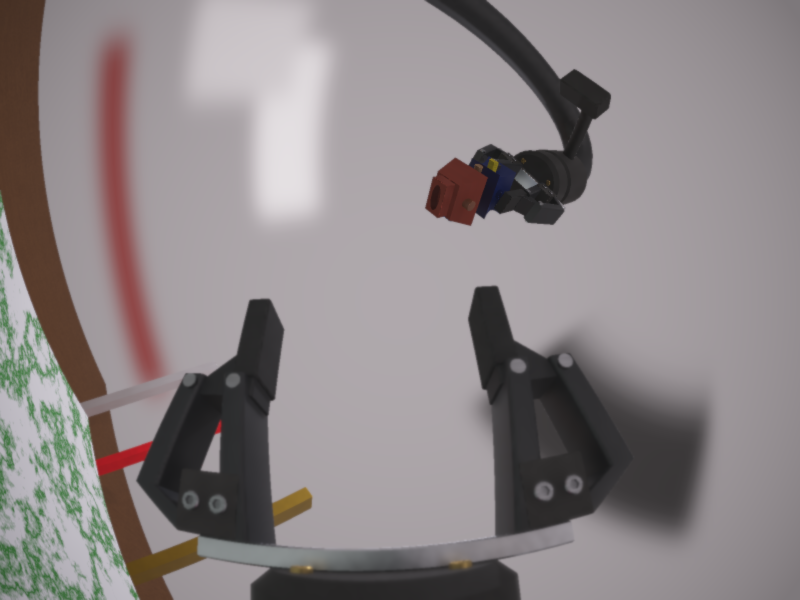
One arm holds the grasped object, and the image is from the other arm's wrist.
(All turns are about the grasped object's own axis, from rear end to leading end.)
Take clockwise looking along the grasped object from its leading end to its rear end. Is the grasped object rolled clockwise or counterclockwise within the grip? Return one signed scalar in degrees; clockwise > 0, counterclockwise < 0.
-11.6
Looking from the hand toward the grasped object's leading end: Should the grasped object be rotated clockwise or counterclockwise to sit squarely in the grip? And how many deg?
counterclockwise, 11.6°
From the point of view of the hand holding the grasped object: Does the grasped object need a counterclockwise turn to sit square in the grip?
yes
